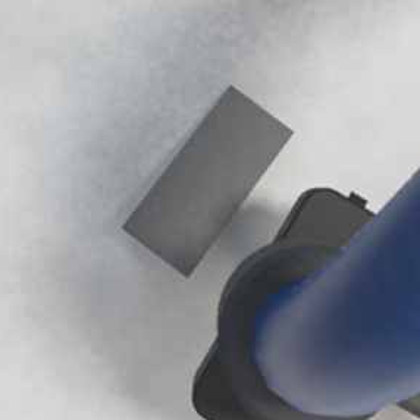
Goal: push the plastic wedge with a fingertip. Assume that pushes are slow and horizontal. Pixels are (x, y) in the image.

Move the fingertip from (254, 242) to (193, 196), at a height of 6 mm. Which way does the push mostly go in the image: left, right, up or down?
left

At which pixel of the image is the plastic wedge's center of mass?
(195, 198)

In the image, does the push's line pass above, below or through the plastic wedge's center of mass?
Through it

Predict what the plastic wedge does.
It slides along with almost no turn.
